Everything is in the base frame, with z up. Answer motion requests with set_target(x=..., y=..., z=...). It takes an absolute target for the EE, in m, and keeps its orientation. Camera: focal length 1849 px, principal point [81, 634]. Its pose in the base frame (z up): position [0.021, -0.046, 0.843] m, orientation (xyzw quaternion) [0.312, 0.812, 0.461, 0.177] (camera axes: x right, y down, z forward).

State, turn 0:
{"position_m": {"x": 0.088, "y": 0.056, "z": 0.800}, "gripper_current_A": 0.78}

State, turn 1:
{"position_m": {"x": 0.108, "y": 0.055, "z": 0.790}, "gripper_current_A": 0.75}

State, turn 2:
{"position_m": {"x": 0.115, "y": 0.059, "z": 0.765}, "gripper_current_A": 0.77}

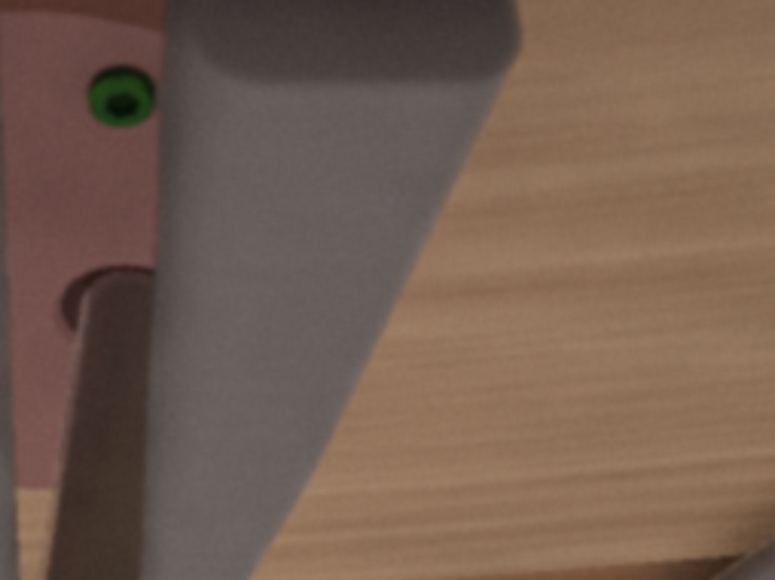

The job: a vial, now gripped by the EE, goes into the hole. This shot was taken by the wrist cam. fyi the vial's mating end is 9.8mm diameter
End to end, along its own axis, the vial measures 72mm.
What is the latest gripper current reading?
0.77 A

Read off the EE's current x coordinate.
0.115

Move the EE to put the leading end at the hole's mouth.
set_target(x=0.125, y=0.070, z=0.753)
